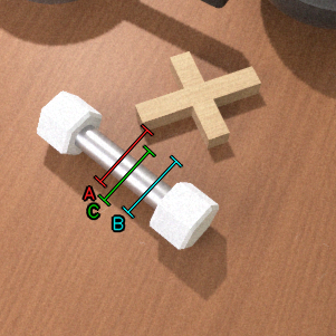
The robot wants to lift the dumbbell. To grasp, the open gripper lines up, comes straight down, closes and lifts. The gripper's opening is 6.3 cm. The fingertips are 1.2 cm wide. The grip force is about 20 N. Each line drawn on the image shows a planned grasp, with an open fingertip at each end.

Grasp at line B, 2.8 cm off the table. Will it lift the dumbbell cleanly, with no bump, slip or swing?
No.
